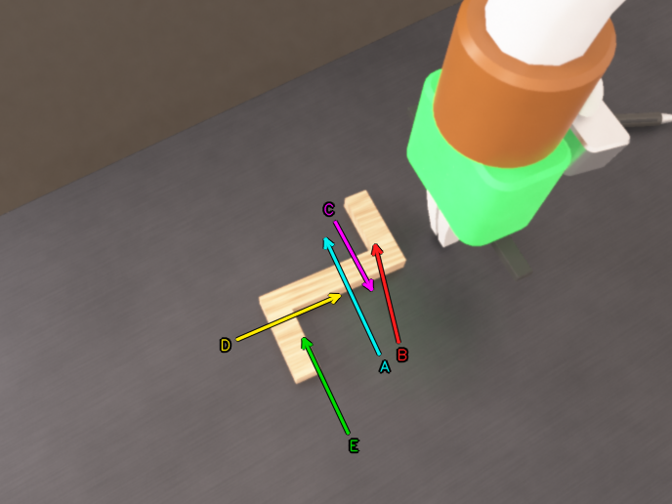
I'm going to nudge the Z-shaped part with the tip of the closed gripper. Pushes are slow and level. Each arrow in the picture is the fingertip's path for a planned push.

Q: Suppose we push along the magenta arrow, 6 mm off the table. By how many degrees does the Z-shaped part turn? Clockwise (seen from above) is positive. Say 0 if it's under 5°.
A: 27
